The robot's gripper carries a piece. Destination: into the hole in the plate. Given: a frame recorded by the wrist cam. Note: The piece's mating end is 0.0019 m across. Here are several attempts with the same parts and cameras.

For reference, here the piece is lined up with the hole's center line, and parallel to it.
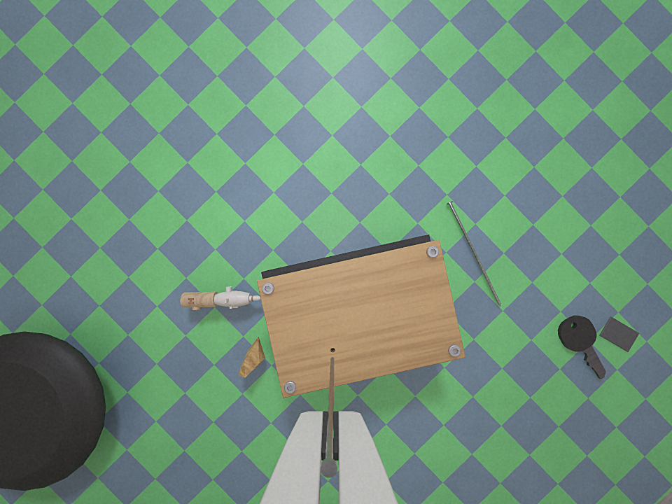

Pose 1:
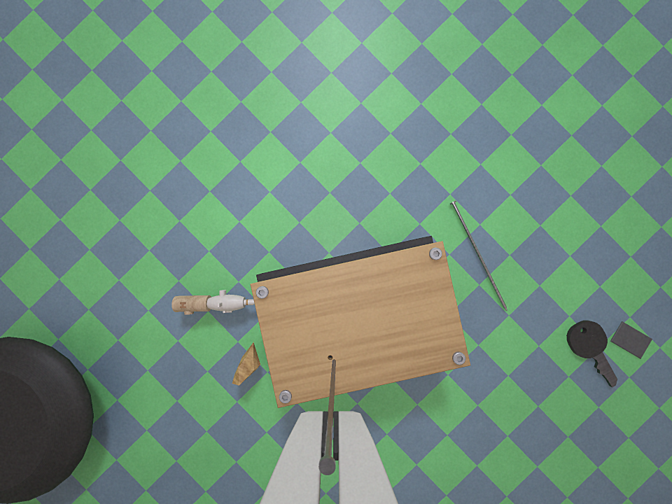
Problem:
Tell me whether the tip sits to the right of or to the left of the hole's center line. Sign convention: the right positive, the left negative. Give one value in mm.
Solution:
2.1
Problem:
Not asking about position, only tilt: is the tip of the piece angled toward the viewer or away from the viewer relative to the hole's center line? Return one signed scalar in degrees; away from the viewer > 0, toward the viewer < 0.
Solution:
1
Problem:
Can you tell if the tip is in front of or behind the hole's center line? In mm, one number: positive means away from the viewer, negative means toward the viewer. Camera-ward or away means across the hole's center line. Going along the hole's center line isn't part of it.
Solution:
0.1
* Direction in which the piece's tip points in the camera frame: [0.02, 0.02, 1.00]

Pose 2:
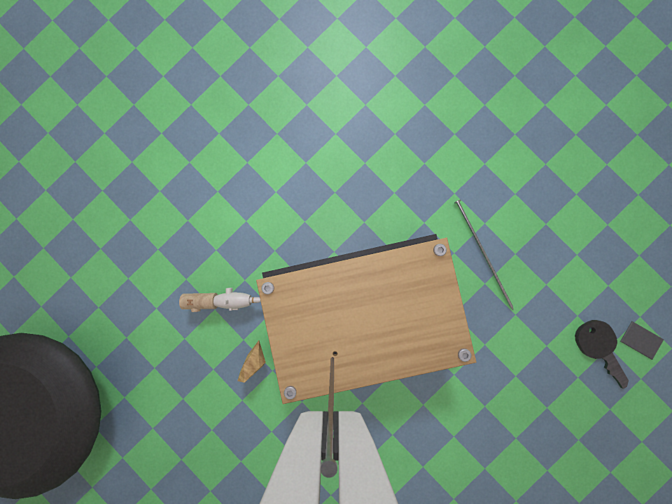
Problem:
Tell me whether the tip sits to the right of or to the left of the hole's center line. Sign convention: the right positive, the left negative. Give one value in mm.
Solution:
-1.1
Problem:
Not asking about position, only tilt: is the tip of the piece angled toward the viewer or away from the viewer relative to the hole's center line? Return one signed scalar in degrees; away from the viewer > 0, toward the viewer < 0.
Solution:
-2
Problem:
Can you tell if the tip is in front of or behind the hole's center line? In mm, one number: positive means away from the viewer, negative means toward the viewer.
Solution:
1.1
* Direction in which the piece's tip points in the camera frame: [0.00, 0.00, 1.00]

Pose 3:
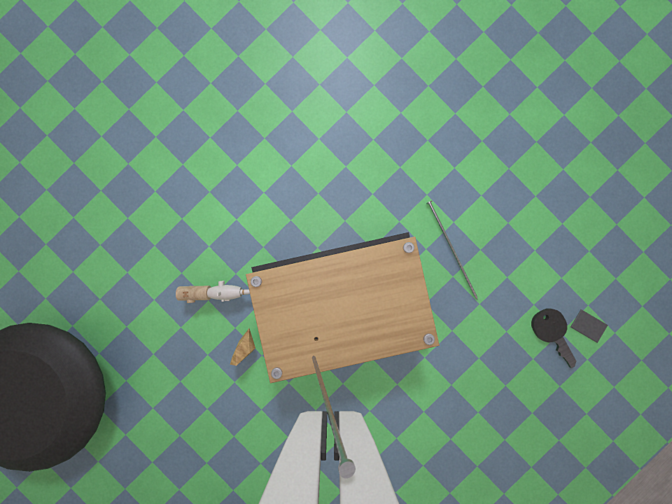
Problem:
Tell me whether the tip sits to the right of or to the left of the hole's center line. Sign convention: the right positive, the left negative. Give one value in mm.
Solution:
0.3
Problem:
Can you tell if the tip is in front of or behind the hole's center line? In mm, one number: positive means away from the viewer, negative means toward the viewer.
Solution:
1.4
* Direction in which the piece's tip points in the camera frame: [-0.18, -0.02, 0.98]

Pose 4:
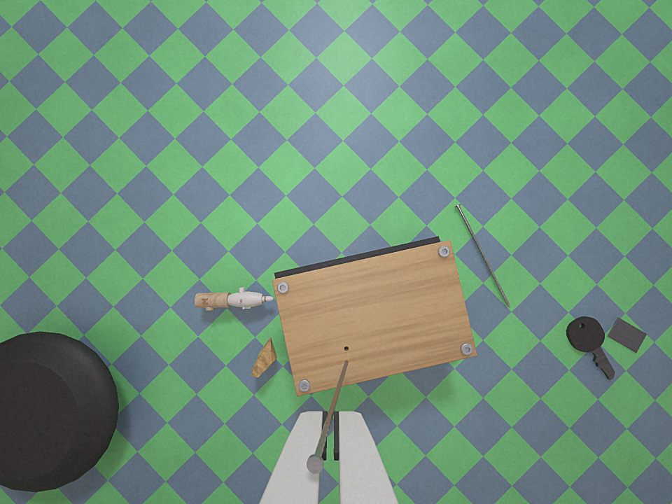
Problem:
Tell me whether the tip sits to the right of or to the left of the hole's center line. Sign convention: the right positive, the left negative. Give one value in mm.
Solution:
-0.3
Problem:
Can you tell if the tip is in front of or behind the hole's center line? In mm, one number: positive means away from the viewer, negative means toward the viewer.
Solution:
2.0
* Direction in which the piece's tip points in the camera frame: [0.14, 0.02, 0.99]

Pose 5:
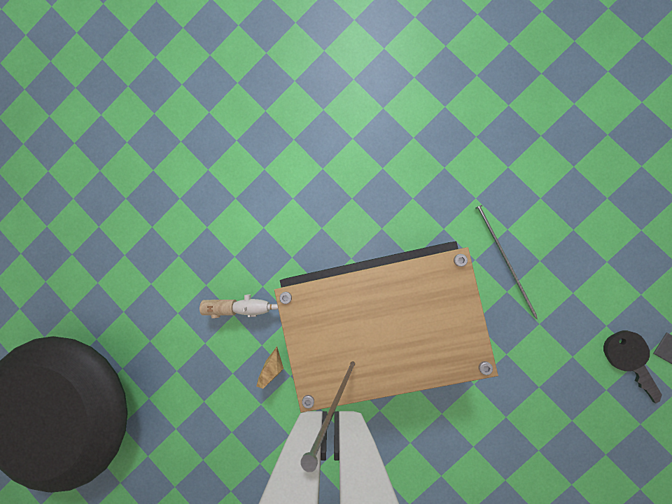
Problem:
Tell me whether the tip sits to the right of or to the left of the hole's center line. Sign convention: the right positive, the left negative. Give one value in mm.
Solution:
0.4
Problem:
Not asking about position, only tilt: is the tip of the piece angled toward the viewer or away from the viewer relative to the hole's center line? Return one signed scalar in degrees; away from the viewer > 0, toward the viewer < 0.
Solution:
1
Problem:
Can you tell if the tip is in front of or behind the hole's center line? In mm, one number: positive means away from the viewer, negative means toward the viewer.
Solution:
-2.3
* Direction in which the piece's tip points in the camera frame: [0.20, 0.03, 0.98]

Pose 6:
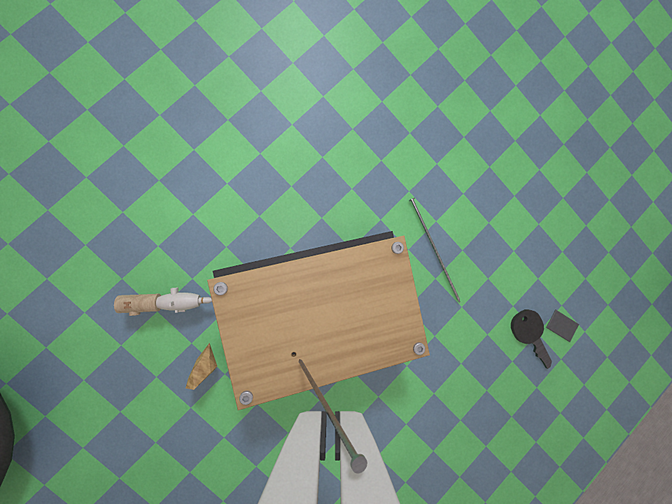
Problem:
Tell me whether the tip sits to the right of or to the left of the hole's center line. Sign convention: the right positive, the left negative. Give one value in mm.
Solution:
2.7
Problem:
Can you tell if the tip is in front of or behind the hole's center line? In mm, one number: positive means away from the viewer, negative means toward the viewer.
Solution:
2.5
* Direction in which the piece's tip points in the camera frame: [-0.31, 0.00, 0.95]

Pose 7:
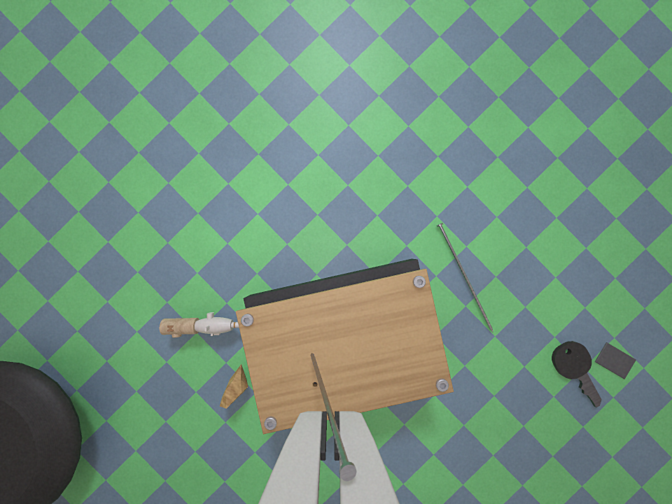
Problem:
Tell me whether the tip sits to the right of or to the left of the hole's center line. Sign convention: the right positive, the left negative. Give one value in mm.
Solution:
-4.7
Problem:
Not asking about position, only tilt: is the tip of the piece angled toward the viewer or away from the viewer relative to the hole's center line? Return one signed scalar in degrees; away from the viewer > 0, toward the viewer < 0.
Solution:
-1
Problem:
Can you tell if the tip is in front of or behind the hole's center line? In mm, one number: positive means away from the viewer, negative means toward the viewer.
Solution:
-17.3
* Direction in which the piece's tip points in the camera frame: [-0.20, -0.05, 0.98]
